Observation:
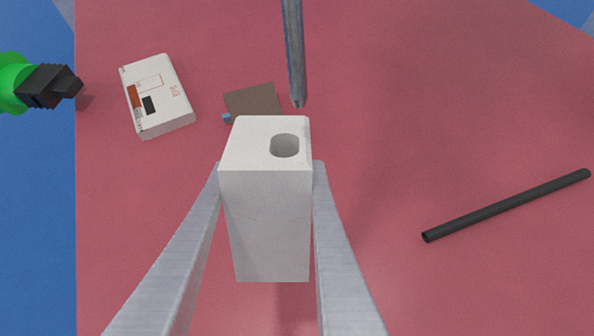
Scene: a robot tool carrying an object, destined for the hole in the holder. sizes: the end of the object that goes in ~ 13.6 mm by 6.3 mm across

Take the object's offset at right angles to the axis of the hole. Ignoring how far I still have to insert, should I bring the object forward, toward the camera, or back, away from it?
I should bring it forward.
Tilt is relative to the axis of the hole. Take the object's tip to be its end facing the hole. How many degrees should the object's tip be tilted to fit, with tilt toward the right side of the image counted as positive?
-4.6°
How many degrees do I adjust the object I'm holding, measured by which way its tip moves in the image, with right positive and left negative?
-4.6°
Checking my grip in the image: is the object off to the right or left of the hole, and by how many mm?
Right, 5.7 mm
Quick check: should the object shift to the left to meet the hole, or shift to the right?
It should shift to the left.
